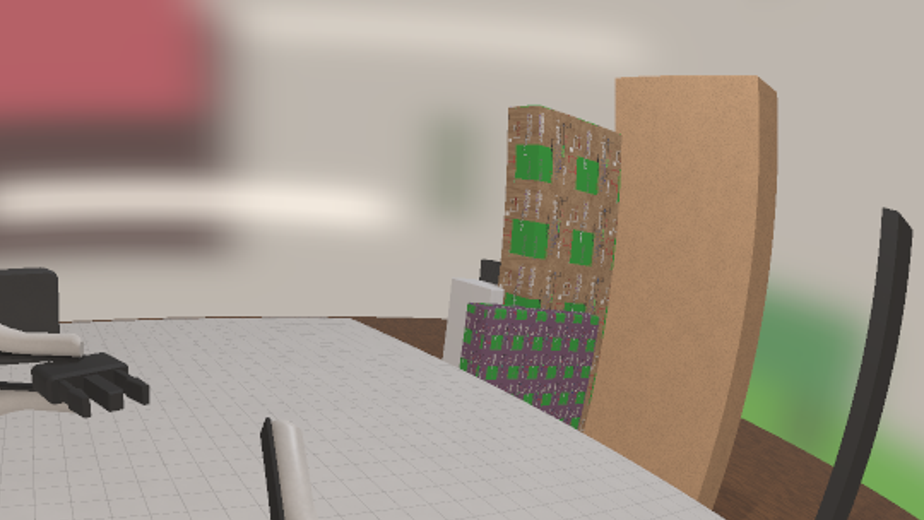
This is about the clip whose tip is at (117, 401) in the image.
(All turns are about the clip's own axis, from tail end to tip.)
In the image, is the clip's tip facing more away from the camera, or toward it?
Toward

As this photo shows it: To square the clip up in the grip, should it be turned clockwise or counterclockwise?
Clockwise

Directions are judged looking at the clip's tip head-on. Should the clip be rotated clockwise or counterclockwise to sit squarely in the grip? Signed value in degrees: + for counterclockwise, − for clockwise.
-4.0

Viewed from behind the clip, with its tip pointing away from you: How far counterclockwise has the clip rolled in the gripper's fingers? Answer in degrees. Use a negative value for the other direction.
-4.0
